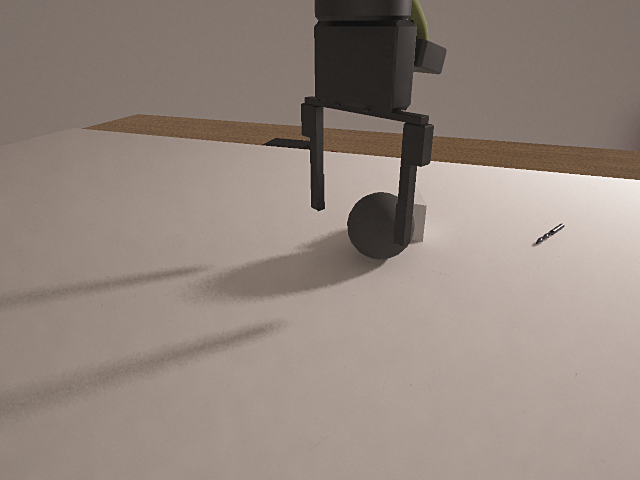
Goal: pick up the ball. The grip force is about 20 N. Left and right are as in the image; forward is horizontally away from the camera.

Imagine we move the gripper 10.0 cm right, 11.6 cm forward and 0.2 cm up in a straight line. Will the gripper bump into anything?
No.
